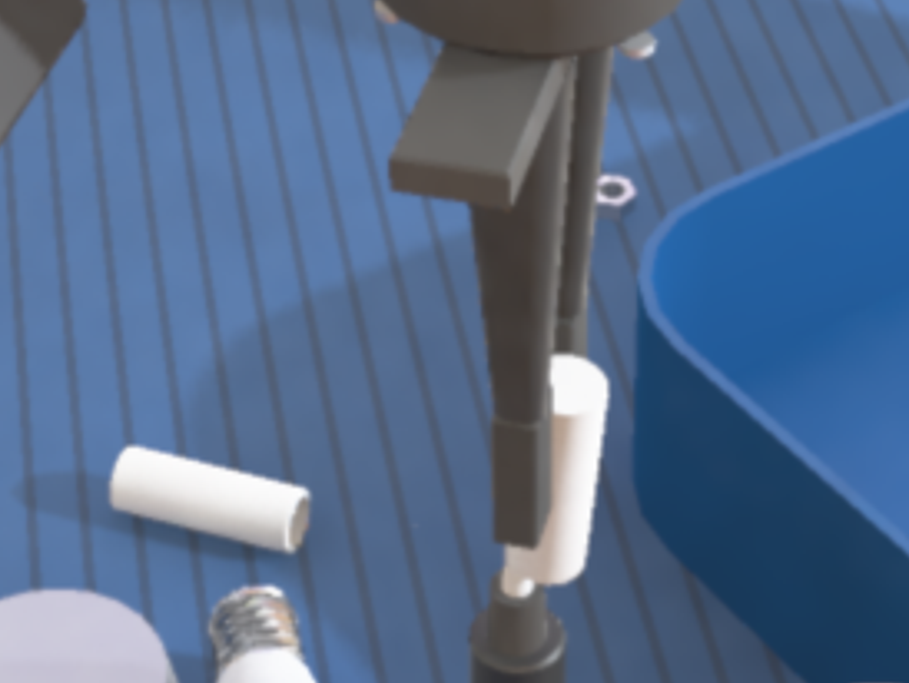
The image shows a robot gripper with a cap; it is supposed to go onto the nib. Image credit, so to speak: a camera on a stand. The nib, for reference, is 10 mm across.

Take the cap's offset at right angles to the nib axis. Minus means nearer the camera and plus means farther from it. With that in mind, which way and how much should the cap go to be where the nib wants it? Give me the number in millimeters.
+1 mm

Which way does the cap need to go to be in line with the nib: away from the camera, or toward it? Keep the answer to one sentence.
It needs to go away from the camera.

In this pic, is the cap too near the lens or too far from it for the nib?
Too near

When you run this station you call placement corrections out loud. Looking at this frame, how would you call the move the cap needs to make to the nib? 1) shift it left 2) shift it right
1

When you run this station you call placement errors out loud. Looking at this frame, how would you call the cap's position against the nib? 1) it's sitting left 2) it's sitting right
2

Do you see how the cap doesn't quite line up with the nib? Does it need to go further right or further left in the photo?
It needs to go further left.

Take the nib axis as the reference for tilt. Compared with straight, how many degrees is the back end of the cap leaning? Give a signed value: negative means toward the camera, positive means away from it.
-2°

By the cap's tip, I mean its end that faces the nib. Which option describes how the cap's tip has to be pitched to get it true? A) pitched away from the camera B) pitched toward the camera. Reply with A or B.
B

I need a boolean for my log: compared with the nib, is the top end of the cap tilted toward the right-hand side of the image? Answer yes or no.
yes

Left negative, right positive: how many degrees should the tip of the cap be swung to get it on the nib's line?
5°
